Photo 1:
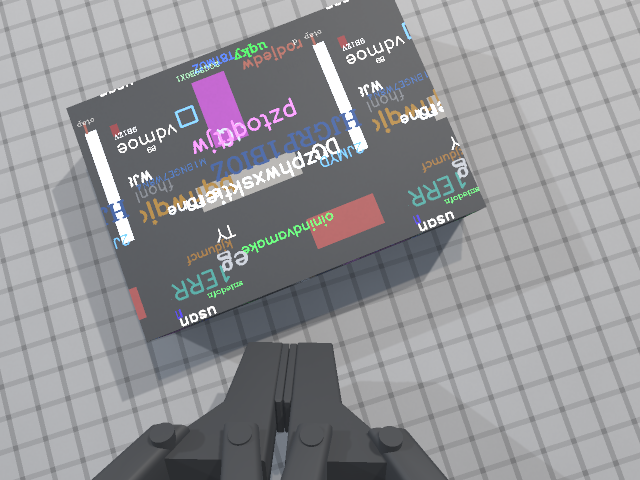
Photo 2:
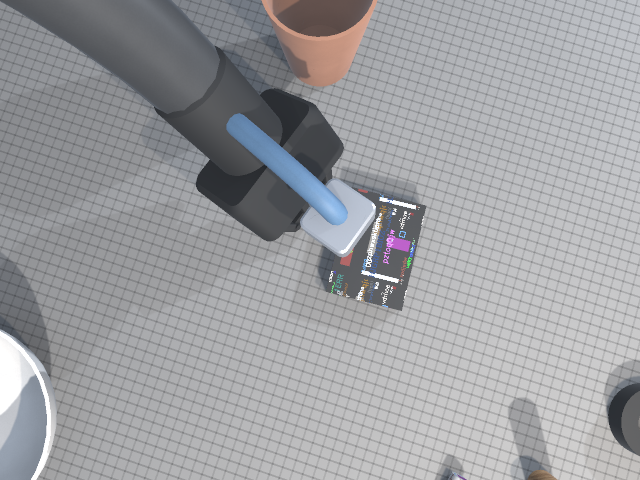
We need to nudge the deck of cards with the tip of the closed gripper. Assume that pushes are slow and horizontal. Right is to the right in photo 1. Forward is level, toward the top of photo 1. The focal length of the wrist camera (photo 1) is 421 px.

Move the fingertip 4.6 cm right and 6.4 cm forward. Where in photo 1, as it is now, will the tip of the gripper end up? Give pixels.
(458, 122)

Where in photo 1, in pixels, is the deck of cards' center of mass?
(276, 166)

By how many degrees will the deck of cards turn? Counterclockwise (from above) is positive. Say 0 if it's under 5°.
25
